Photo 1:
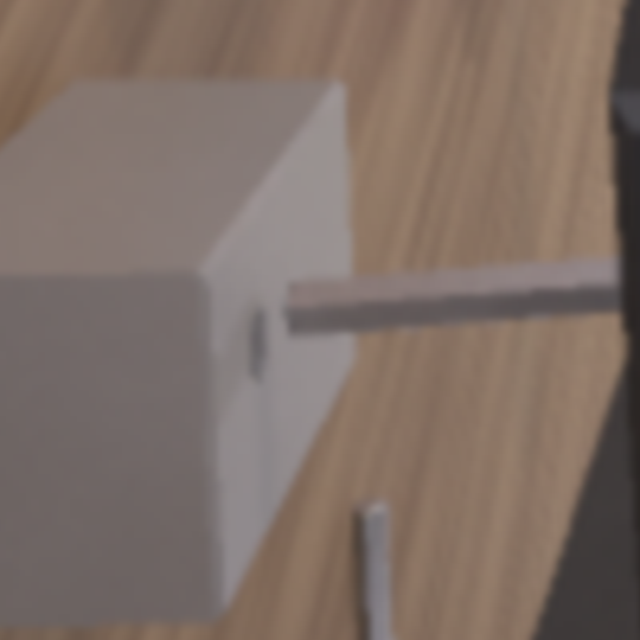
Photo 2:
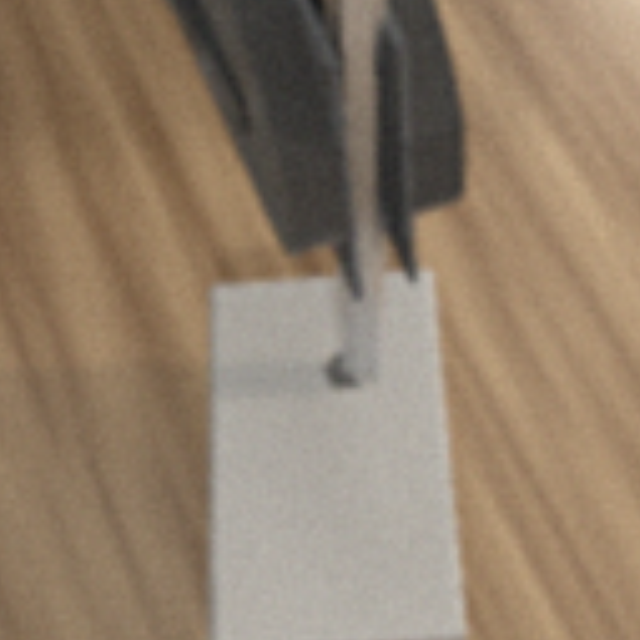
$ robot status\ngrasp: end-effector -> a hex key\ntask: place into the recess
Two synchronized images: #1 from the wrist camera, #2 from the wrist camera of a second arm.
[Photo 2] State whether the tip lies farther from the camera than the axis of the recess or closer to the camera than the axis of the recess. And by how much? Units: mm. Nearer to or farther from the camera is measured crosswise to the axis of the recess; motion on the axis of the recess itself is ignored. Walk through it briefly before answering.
Photo 2: tip at (364, 367), recess at (345, 367)
Photo 1: tip at (290, 309), recess at (259, 344)
Let g be the gap along the axis, d the offset away from photo 2's camera, and s the offset to the right in photo 2
s ≈ 1.5 mm
In photo 2 it looks -0.2 mm out along the axis: 0.49 g + 0.87 d - 0.01 s = -0.2
In photo 1 it looks 1.5 mm out along the axis: 0.97 g - 0.21 d - 0.11 s = 1.5
Solving: g = 1.5 mm, d = -1.1 mm
Answer: 1.1 mm closer

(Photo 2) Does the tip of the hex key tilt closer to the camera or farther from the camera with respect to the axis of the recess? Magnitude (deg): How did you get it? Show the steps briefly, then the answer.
If it were straight, the hex key would be seen about 29° from end-on
It's seen about 25° from end-on
Its rear end leans 29 - 25 = 4° closer to the camera, so its tip points farther from the camera
Answer: 4° farther

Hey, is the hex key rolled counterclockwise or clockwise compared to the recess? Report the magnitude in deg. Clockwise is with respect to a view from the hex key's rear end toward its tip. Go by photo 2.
Unclear from this view: somewhere between 16° clockwise and 16° counterclockwise. A closer look or another angle would help.
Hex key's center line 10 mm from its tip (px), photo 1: (482, 295)
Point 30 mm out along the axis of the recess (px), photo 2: (315, 136)
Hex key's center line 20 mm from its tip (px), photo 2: (361, 239)
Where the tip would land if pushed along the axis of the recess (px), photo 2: (365, 376)
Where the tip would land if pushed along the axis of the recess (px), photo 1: (262, 309)

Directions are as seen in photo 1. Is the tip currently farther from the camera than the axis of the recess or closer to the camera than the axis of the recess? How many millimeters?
0.3 mm farther

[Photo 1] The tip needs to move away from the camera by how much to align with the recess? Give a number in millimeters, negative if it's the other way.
-0.3
